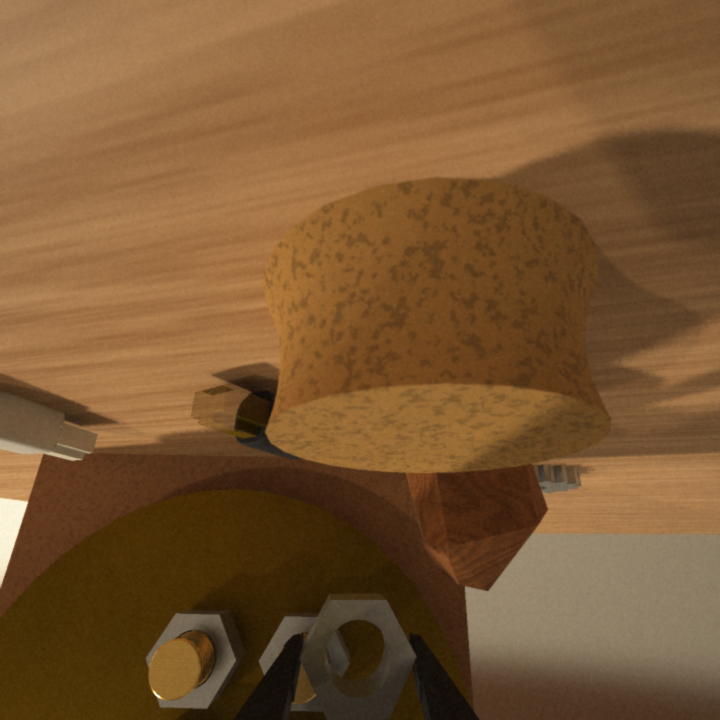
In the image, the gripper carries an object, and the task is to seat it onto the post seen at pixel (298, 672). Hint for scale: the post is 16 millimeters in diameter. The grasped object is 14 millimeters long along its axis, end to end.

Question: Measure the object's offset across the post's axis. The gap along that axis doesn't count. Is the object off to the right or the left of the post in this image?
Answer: The right
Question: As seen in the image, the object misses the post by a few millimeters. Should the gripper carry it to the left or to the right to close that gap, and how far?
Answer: To the left, 17 mm
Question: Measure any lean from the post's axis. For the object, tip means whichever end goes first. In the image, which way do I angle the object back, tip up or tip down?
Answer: Tip down
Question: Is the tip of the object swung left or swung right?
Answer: It's swung left.
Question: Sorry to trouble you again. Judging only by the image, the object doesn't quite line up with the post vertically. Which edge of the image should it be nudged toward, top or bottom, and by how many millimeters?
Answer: Bottom, 9 mm
